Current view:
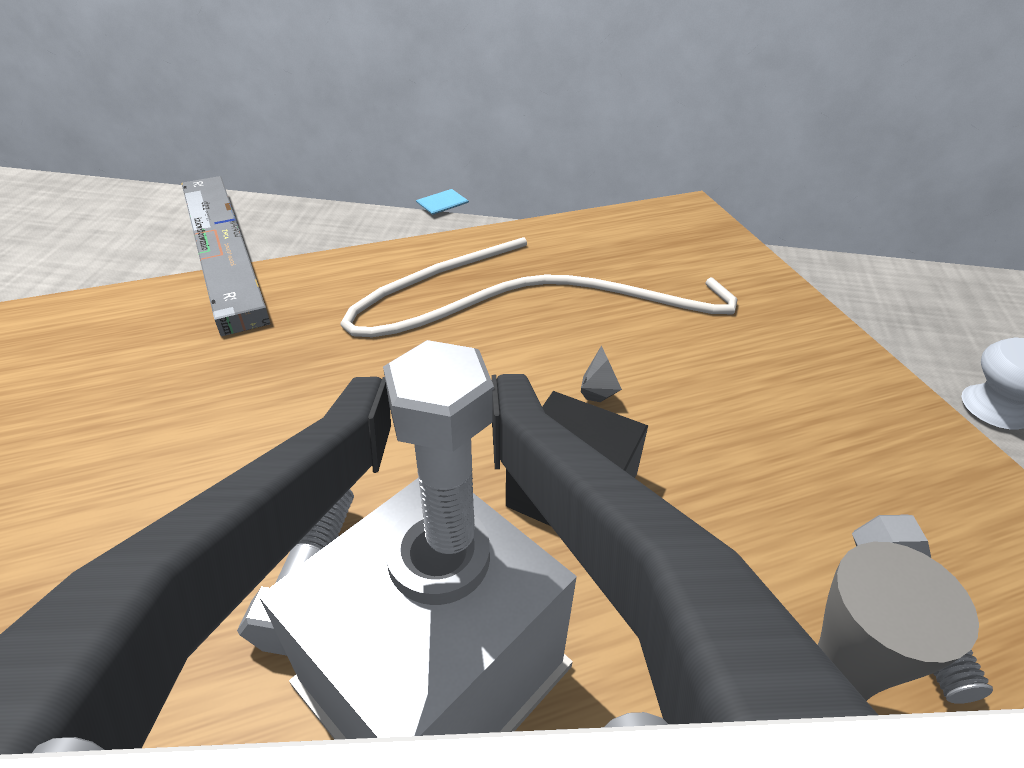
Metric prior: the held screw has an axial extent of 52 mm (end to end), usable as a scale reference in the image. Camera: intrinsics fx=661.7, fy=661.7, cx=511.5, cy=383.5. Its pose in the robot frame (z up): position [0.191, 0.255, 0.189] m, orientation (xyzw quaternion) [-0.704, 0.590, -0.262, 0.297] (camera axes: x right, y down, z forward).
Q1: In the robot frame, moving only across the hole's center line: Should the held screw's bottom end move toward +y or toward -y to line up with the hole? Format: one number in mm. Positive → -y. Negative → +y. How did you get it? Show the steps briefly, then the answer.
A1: Move to the right ≈ -3.2 mm, along [0.31, -0.95, 0.00]
Move further from the camera ≈ -2.9 mm, along [0.95, 0.31, 0.00]
y: -3.2 × -0.95 + -2.9 × 0.31 = 2.1 mm
So: -2.1

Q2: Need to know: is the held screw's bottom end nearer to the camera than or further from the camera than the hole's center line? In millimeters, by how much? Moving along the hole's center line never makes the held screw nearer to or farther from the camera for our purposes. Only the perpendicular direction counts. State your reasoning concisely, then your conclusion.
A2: Tip at [450, 533], hole at [437, 546]
Gap along the axis ≈ 0.2 mm
Pushed straight in, it lands at [450, 534]
Its miss has a component of 10.6 px further from the camera
Scale that way ≈ 3.59 px/mm
Offset = 10.6 / 3.59 = 3.0 mm
So: 3.0 mm further

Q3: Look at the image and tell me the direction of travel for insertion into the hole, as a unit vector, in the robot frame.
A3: [0.00, 0.00, -1.00]

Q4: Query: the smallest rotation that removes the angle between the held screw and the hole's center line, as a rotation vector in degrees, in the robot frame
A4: [0, 0, 0]

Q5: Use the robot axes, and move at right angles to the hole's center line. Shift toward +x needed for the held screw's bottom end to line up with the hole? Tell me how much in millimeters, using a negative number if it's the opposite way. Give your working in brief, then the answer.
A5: Move to the right ≈ -3.2 mm, along [0.31, -0.95, 0.00]
Move further from the camera ≈ -2.9 mm, along [0.95, 0.31, 0.00]
x: -3.2 × 0.31 + -2.9 × 0.95 = -3.7 mm
So: -3.7

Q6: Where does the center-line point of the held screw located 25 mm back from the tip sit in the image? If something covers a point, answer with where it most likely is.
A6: [444, 466]

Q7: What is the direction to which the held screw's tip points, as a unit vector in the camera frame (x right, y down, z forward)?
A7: [-0.02, 0.73, 0.69]

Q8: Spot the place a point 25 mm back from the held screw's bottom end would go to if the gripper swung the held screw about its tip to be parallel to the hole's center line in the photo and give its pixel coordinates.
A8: [444, 466]
